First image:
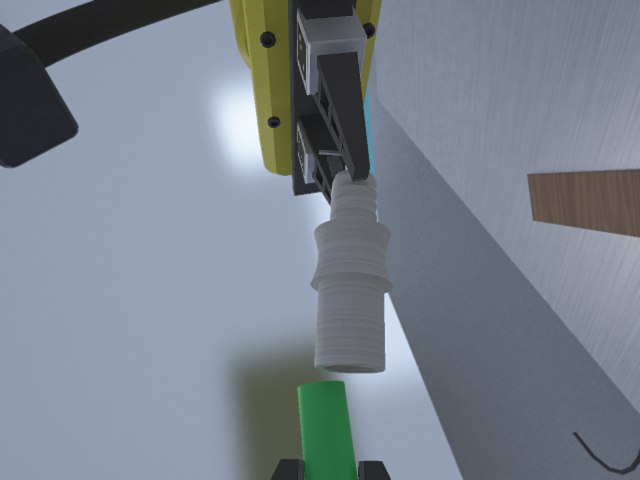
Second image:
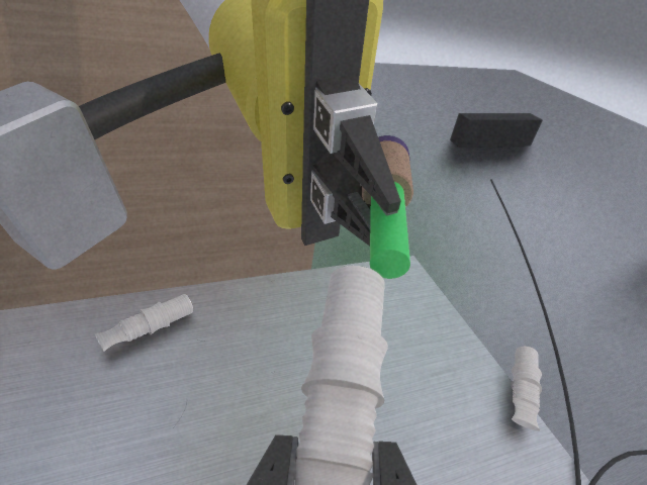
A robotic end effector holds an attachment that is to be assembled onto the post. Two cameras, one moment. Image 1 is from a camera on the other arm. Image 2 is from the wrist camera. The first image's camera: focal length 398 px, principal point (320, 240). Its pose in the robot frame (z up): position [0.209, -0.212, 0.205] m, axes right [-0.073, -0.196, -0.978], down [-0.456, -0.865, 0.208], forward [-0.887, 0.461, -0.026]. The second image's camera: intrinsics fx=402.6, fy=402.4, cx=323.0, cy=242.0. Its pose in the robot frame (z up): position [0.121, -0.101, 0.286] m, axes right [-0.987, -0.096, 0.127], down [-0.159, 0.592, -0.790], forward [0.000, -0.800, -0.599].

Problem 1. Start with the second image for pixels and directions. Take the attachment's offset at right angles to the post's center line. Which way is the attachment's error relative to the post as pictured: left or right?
Left

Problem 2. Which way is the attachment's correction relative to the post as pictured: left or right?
Right

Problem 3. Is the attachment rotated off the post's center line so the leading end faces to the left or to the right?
Right

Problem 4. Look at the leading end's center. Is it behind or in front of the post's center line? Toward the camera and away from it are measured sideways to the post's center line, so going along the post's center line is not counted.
Behind

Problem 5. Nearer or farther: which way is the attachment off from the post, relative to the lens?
Farther

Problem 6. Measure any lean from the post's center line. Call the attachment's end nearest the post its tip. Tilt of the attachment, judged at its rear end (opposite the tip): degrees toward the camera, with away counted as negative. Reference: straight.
-9°

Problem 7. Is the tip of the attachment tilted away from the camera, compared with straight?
No
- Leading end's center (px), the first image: (349, 369)
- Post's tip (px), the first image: (321, 385)
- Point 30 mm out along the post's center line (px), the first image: (309, 278)
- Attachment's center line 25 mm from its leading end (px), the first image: (351, 272)
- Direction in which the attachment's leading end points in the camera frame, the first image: [-0.05, 0.91, -0.42]
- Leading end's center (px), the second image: (357, 281)
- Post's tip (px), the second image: (389, 264)
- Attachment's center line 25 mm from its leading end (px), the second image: (347, 356)
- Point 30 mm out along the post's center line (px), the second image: (392, 348)
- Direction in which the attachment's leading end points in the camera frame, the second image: [0.16, -0.76, 0.62]
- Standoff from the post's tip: 2 mm
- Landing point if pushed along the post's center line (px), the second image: (357, 277)
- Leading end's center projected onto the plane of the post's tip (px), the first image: (350, 376)

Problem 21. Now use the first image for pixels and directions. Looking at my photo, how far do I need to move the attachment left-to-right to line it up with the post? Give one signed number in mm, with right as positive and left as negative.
-8 mm
